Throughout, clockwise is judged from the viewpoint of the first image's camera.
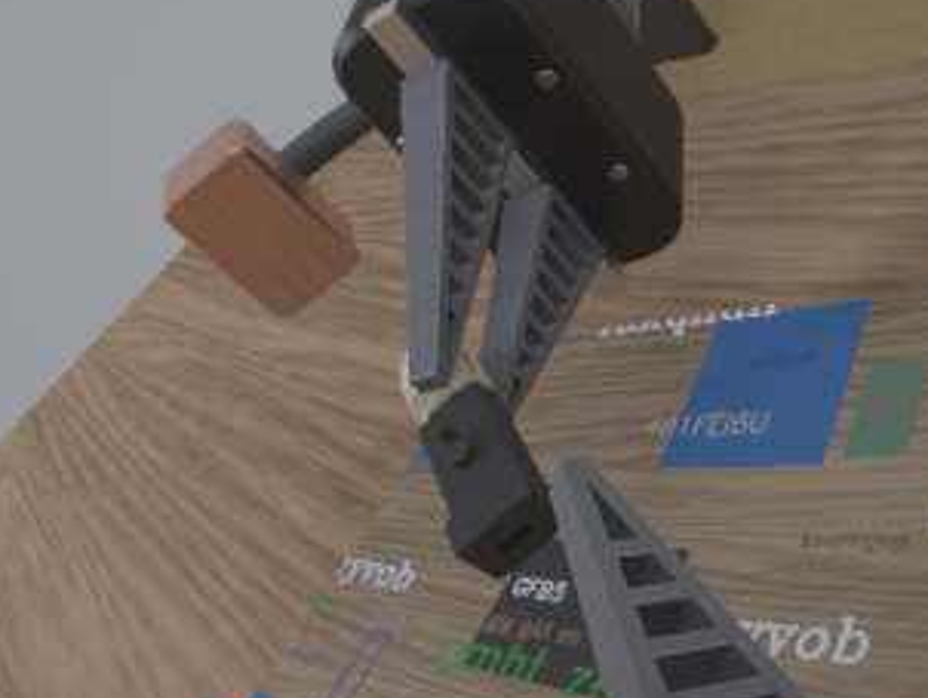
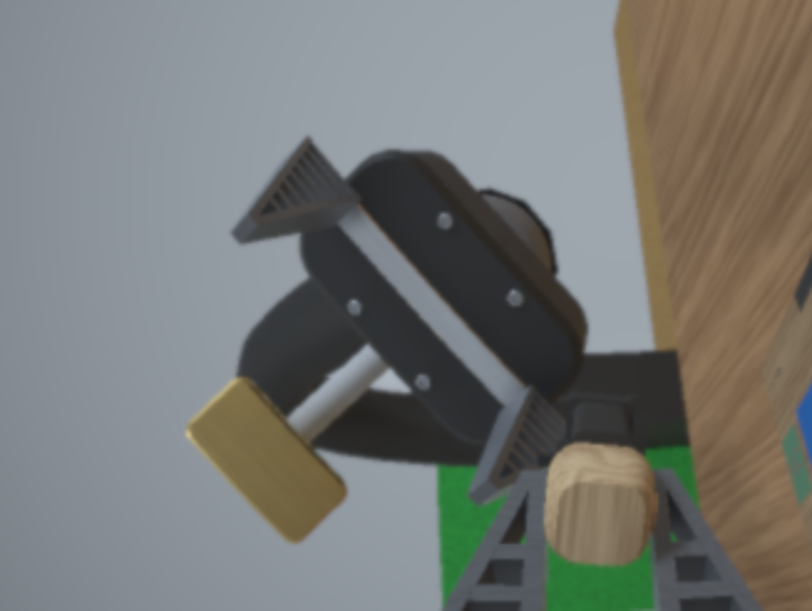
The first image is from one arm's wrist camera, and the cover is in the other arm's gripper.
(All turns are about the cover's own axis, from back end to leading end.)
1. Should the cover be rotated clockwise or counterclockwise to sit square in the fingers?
Clockwise
